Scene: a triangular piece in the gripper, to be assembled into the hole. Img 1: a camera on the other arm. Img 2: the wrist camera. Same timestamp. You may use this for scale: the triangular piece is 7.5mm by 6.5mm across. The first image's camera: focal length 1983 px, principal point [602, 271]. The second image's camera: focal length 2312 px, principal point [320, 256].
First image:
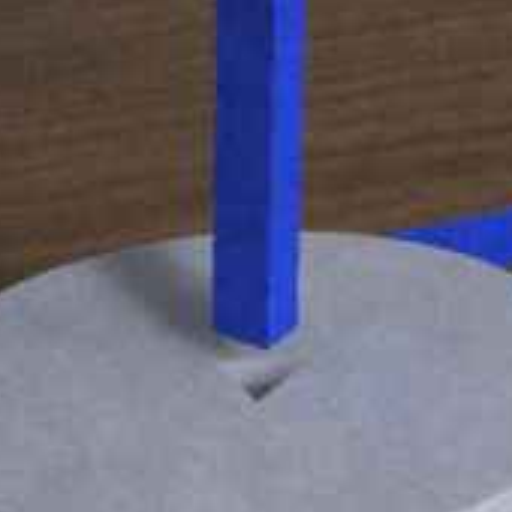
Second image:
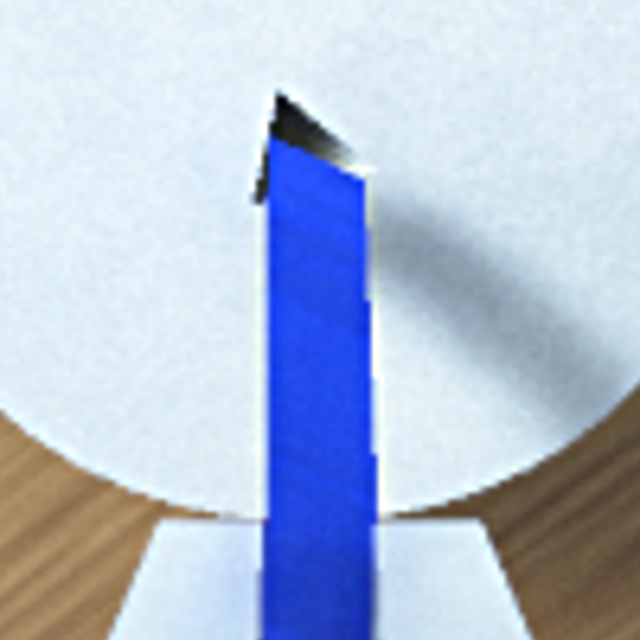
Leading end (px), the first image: [259, 338]
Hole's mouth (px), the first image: [260, 372]
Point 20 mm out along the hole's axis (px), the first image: [250, 161]
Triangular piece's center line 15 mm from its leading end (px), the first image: [262, 169]
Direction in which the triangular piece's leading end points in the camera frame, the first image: [-0.06, 0.97, 0.24]
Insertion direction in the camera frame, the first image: [-0.03, 0.91, 0.42]
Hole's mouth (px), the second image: [302, 155]
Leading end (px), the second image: [300, 176]
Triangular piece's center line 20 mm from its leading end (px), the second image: [302, 380]
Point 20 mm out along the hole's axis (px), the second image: [301, 303]
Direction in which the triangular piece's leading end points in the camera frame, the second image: [-0.01, -0.65, 0.76]
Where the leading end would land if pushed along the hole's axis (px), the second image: [300, 153]
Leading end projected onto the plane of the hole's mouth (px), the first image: [260, 374]
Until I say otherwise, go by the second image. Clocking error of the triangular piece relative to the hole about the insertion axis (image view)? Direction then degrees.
CCW 12 deg
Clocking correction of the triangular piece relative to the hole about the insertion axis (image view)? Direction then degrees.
CW 12 deg
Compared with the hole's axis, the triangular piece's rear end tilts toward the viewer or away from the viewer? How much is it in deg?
11° away
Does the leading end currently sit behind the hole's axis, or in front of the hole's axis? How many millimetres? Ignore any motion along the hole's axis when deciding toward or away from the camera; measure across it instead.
0.2 mm in front
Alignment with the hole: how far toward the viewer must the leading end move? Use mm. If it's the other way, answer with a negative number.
-0.2
